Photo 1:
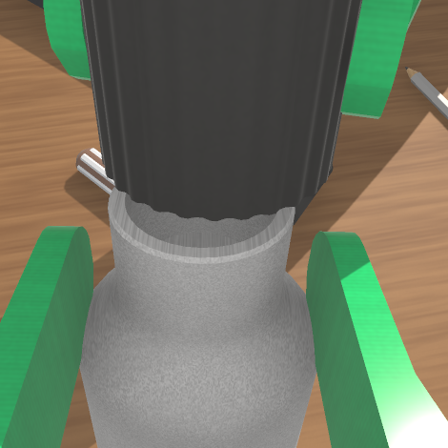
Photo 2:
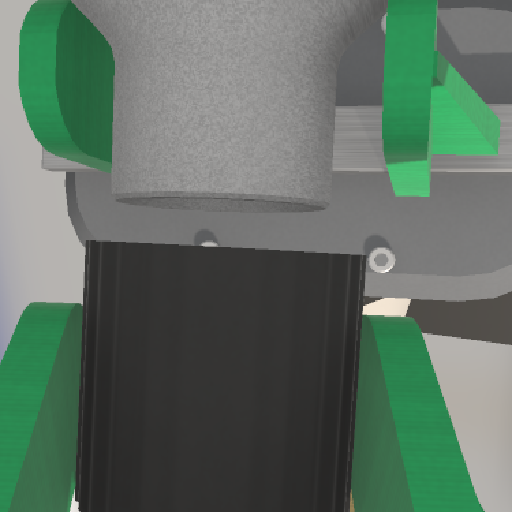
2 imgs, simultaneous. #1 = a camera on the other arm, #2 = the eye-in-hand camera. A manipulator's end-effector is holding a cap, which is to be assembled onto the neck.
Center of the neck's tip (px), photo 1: [201, 197]
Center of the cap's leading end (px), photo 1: [216, 151]
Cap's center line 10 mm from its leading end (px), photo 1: [218, 84]
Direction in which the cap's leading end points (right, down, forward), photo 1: [0.00, 0.78, 0.63]
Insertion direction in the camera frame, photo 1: [-0.01, 0.77, 0.63]
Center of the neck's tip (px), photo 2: [220, 205]
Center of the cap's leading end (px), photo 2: [225, 247]
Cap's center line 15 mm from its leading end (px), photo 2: [218, 375]
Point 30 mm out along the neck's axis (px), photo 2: [210, 446]
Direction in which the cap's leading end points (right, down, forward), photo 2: [0.05, -1.00, -0.07]
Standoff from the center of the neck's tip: 5.2 mm
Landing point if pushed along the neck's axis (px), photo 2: [227, 203]
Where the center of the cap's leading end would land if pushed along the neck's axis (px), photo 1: [215, 181]
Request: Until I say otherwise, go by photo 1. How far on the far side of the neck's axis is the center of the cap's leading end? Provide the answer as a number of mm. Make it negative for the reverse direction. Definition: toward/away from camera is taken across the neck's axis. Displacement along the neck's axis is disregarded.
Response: 4.1
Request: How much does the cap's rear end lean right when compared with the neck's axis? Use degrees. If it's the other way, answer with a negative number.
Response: -0.8
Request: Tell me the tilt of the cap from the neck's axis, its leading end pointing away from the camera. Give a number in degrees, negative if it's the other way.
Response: -0.2
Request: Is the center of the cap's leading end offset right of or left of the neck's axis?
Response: Right
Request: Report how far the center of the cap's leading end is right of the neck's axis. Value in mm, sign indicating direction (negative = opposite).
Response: 1.9
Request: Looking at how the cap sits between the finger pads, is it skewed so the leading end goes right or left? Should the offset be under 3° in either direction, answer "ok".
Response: ok
